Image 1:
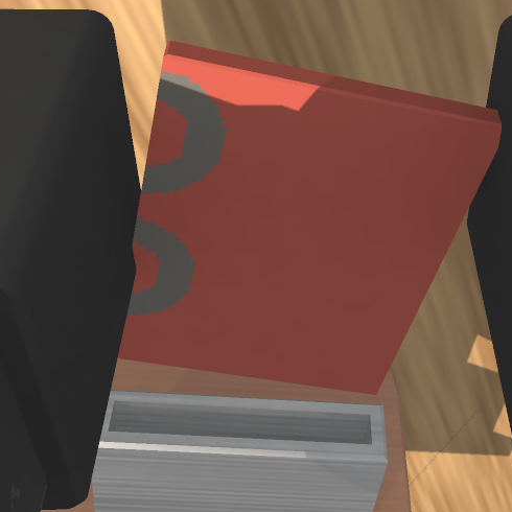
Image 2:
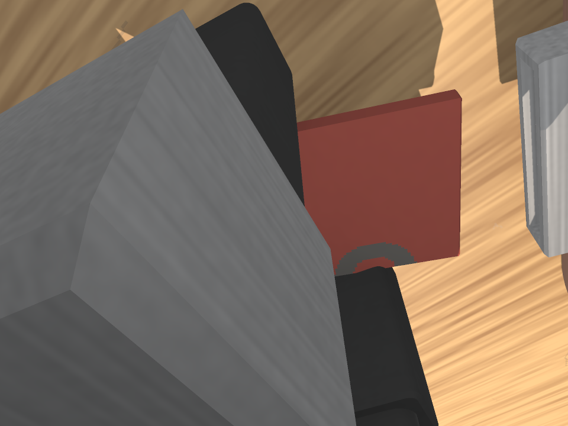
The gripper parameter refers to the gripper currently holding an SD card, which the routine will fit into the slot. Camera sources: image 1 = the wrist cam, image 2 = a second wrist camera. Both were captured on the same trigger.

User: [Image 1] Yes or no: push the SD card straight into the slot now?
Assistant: No. Tilt the SD card's rear end 8 degrees to the left, pivoting on its leading end. Then push it straight in.
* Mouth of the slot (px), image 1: (243, 422)
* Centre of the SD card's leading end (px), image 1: (248, 368)
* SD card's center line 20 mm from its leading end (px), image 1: (300, 210)
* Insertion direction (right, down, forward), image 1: [-0.13, 0.77, 0.62]
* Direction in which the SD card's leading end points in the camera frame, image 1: [-0.26, 0.76, 0.60]
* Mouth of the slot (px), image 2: (531, 160)
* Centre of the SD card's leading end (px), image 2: (458, 181)
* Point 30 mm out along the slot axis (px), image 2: (294, 230)
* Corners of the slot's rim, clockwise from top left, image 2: (520, 57), (533, 70), (540, 242), (529, 225)
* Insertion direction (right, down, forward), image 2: [0.94, -0.28, -0.21]
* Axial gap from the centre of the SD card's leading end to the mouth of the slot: 9 mm
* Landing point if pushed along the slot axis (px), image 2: (531, 160)
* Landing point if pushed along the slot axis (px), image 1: (243, 422)
